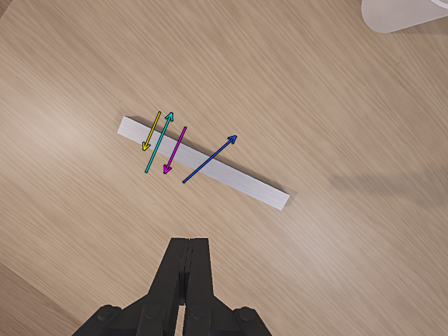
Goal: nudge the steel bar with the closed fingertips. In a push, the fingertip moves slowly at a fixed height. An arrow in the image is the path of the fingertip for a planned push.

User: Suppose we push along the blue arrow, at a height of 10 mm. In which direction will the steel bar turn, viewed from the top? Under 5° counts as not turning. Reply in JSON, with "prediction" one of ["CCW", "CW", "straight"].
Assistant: {"prediction": "CW"}
